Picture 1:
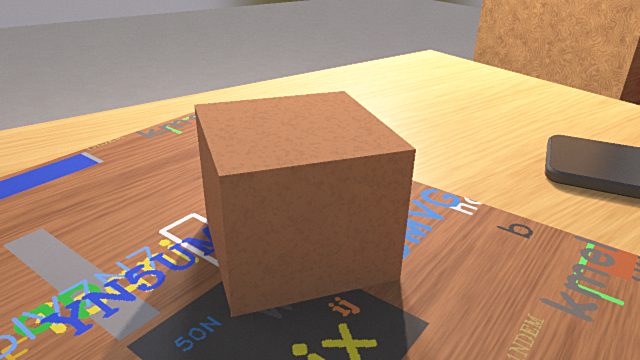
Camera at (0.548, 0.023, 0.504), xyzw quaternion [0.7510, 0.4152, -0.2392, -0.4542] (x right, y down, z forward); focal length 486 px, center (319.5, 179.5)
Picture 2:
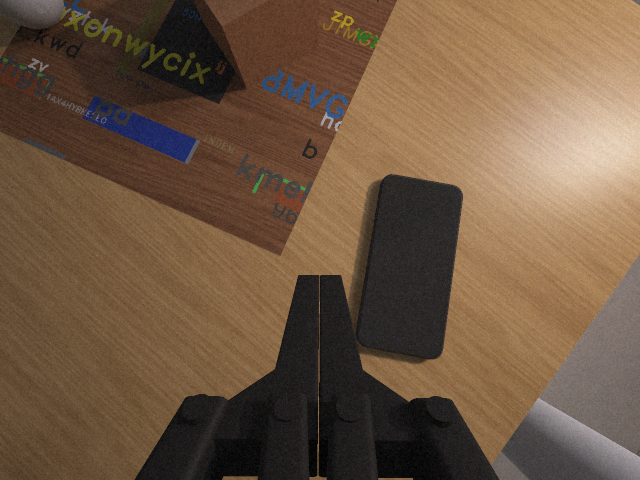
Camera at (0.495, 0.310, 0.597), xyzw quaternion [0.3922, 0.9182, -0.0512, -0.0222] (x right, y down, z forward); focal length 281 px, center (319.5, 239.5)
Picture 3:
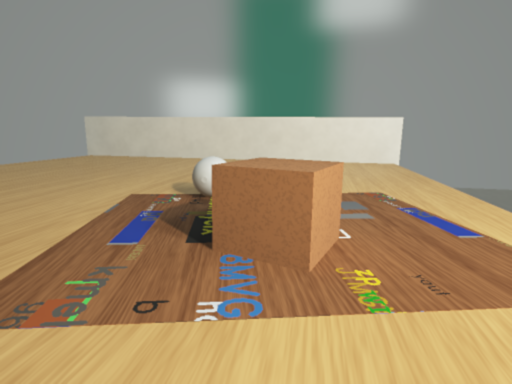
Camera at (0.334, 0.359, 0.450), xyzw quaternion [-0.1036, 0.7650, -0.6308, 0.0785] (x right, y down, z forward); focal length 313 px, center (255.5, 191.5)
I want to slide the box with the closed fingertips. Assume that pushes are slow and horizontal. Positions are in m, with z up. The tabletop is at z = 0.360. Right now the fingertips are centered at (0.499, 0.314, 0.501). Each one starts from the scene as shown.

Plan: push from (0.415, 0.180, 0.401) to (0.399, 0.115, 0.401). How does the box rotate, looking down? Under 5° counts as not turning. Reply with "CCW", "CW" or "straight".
CW

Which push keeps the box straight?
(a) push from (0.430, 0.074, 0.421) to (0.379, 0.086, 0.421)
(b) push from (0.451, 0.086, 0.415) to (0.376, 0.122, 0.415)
(b)

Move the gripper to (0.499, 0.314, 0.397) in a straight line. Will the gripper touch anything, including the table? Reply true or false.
false

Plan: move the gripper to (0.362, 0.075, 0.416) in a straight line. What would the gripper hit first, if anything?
The box

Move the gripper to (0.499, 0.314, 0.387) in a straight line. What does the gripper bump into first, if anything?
Nothing

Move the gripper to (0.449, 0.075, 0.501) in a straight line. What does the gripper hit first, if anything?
Nothing
